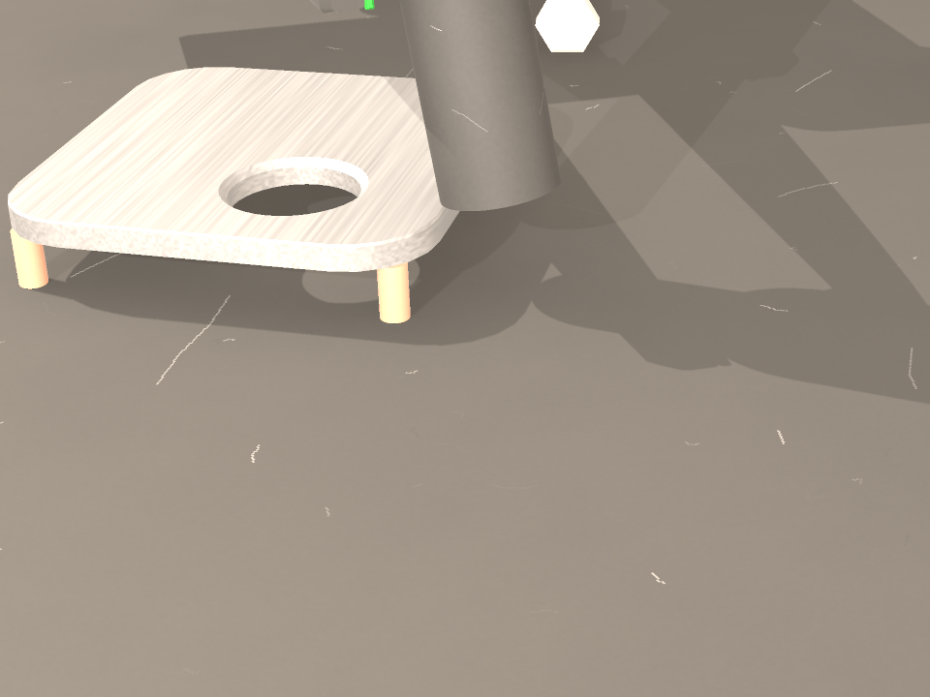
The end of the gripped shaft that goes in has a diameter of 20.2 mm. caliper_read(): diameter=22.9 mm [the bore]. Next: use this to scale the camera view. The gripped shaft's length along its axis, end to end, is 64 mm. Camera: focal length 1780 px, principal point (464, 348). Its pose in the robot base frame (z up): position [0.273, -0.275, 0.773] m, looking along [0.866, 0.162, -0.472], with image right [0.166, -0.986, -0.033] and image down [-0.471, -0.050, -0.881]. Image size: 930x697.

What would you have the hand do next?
Tilt the gripped shaft's back end 8° right and 7° to the near side, pivoting on its tip. Move the gripped shaft 3.44 cm left and 1.18 cm to the far side. Then push it straight in.
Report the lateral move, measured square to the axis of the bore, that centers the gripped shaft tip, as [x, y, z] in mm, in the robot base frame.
[3.8, 36.2, 0.0]
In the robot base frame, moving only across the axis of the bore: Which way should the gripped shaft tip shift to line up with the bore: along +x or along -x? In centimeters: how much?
0.38 cm +x
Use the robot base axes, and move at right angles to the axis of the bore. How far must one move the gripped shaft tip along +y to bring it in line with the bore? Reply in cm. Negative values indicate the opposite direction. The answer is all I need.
3.62
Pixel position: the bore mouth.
(293, 185)
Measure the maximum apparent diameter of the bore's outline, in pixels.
135
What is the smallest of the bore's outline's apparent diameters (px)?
52
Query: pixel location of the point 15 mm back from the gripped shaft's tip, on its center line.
(483, 102)
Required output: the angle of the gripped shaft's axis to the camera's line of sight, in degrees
74
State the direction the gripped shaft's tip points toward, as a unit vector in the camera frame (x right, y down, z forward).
[0.19, 0.92, 0.36]
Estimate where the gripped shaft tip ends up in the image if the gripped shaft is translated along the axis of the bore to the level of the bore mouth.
(500, 202)
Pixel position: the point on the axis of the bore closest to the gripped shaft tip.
(292, 173)
